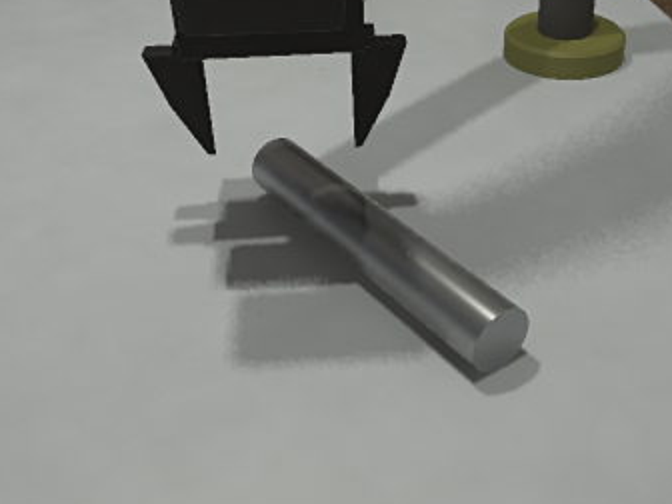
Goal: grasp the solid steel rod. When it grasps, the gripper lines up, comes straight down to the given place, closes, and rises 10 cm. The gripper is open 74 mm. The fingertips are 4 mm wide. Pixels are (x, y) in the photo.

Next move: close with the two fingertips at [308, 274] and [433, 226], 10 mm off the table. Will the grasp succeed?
Yes
